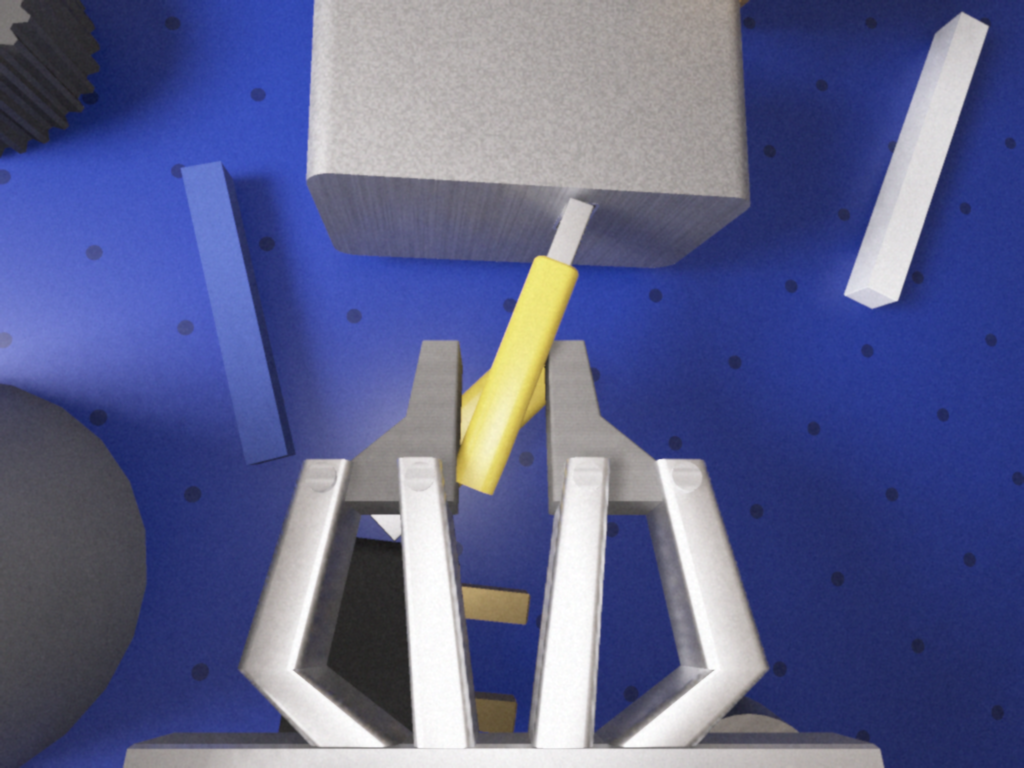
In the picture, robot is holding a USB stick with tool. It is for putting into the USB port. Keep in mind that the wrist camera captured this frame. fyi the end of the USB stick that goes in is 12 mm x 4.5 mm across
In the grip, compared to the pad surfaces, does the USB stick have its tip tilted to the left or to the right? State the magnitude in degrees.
right, 21 deg
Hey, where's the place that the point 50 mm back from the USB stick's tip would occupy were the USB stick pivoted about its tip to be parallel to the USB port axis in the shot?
(582, 489)
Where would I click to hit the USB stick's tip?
(578, 214)
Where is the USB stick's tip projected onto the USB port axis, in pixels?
(574, 221)
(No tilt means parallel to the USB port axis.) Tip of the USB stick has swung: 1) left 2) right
2
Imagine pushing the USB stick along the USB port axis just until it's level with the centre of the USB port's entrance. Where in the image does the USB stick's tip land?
(578, 209)
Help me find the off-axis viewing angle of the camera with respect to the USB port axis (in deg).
68 deg
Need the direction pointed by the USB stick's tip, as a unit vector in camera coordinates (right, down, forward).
[0.36, -0.92, 0.13]
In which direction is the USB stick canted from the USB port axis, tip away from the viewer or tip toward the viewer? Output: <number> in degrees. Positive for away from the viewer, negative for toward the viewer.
3
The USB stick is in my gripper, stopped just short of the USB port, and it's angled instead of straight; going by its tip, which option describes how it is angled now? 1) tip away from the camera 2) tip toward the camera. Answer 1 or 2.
1
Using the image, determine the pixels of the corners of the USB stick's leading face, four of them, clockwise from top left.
(570, 196), (594, 205), (585, 231), (563, 223)
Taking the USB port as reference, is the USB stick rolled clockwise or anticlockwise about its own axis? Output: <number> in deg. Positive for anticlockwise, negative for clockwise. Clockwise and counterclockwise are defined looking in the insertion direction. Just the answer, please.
8
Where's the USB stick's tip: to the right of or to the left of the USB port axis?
right
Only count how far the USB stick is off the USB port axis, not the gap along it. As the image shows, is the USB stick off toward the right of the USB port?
Yes
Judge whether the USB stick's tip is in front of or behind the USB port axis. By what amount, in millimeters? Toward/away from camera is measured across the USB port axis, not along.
in front, 3 mm
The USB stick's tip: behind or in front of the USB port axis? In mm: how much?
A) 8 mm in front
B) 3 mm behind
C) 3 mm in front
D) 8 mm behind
C
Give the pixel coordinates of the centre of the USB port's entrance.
(574, 217)
